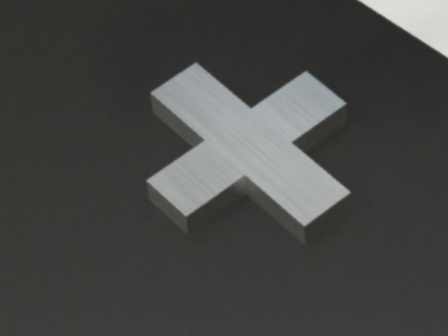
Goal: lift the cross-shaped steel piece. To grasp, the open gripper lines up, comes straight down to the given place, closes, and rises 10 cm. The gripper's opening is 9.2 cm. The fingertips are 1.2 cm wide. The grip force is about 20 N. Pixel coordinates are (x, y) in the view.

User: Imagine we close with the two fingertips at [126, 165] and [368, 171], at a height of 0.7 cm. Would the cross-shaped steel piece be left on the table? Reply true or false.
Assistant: false
